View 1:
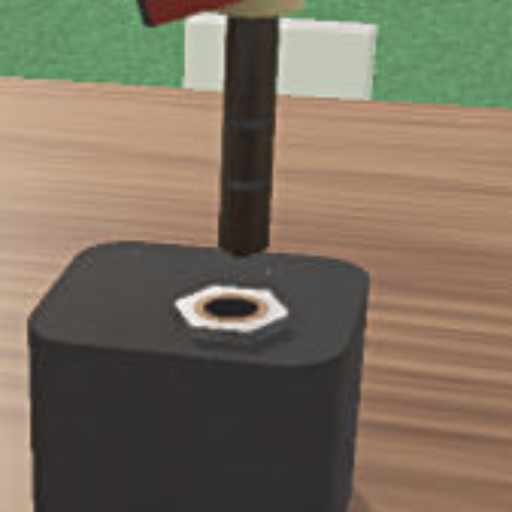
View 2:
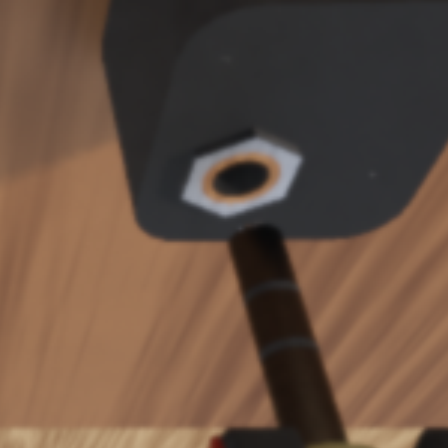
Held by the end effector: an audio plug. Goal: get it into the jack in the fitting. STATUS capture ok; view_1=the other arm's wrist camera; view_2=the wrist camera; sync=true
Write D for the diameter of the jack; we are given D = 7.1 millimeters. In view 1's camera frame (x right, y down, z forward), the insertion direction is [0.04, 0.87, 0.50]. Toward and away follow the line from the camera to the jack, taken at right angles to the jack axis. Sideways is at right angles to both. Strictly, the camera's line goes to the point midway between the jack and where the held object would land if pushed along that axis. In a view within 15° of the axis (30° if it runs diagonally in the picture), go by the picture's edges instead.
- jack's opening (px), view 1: (231, 308)
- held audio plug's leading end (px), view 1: (243, 251)
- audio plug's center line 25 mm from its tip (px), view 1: (251, 49)
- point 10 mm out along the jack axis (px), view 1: (234, 233)
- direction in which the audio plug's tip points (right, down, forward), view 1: [0.04, 0.87, 0.50]
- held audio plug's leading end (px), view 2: (253, 234)
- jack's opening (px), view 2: (240, 179)
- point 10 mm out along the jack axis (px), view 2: (260, 243)
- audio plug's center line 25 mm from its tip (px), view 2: (309, 423)
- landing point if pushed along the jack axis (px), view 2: (238, 185)
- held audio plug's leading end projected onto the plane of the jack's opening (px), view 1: (240, 308)
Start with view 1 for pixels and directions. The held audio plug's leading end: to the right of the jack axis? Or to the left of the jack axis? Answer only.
right
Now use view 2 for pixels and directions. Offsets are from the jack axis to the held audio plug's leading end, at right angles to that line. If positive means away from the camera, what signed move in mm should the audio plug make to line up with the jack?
-1.1 mm
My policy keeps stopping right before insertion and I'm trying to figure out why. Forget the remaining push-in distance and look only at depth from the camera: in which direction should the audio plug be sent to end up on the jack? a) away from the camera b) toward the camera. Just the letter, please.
b
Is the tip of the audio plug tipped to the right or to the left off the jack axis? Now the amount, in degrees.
0 degrees
